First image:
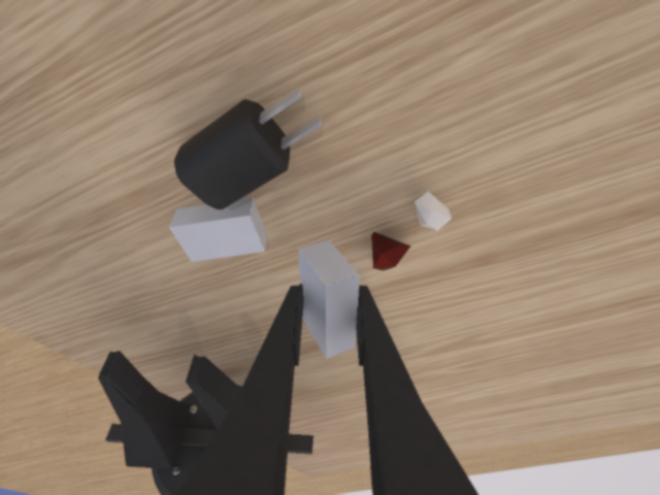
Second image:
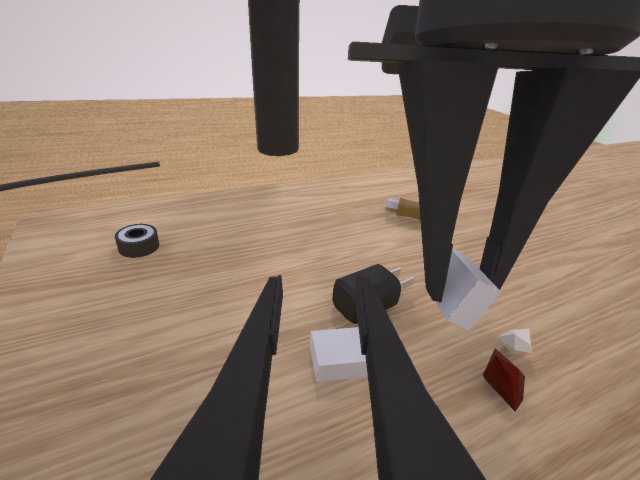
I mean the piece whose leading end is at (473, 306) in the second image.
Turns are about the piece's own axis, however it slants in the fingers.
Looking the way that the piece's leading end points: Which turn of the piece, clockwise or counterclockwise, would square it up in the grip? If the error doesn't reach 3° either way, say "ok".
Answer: clockwise
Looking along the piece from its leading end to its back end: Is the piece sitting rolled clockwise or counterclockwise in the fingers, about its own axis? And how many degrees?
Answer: clockwise, 26°
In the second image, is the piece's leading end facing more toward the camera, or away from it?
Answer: toward
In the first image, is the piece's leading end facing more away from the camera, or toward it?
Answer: away
